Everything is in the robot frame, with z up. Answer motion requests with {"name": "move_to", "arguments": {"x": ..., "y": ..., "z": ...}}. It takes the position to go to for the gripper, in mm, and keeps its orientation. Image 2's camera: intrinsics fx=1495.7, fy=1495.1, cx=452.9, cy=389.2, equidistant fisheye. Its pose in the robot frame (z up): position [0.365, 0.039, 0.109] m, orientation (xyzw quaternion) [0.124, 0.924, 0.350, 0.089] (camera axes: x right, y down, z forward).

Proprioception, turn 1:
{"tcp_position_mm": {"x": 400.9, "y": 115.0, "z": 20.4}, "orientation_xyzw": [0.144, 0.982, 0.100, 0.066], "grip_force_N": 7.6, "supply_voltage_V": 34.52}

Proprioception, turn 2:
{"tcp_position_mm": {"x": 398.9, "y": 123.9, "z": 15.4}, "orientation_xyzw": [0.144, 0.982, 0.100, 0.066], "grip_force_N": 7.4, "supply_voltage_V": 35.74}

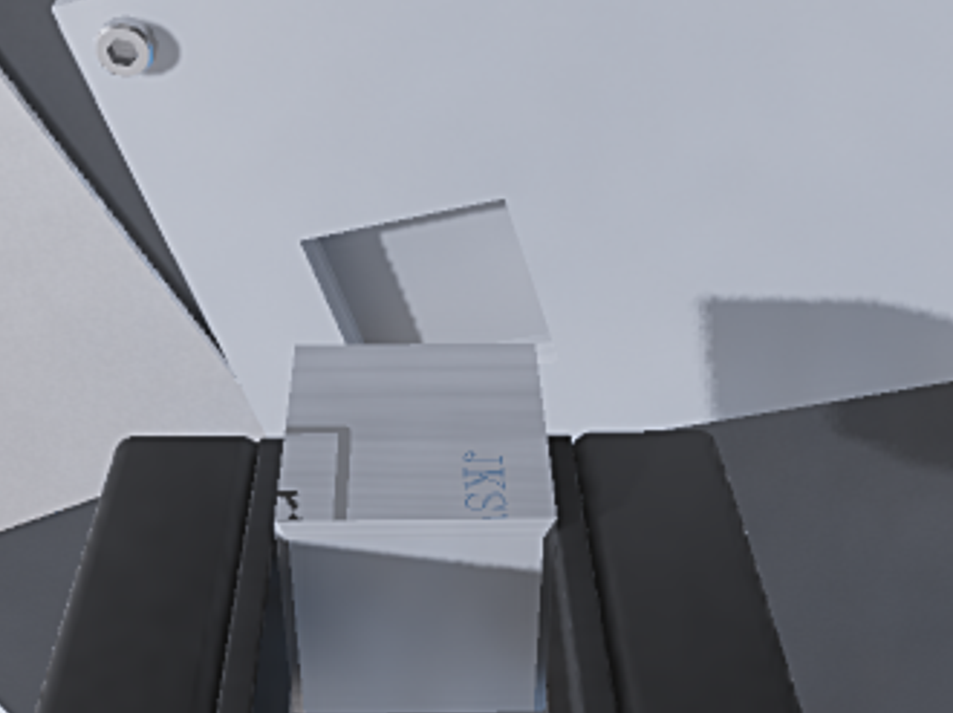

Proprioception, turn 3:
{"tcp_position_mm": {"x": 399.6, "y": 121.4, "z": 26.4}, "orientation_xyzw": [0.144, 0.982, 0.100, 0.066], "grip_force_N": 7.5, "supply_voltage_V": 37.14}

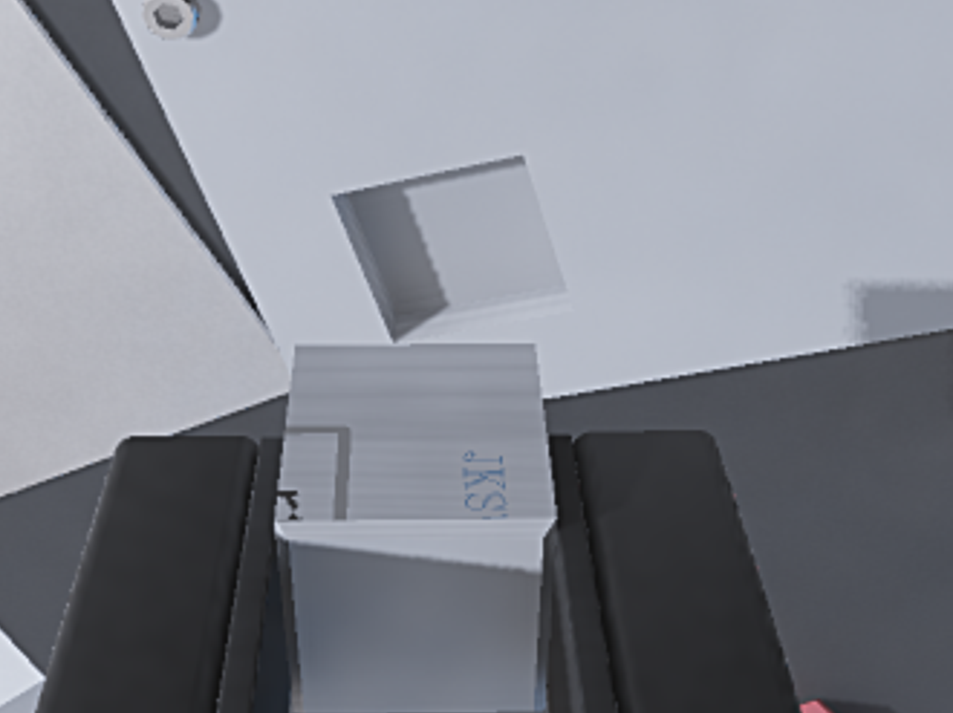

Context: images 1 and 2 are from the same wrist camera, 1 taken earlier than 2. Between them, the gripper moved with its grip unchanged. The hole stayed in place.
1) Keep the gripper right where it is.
{"name": "move_to", "arguments": {"x": 399.6, "y": 121.4, "z": 26.4}}
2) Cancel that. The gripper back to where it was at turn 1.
{"name": "move_to", "arguments": {"x": 400.9, "y": 115.0, "z": 20.4}}
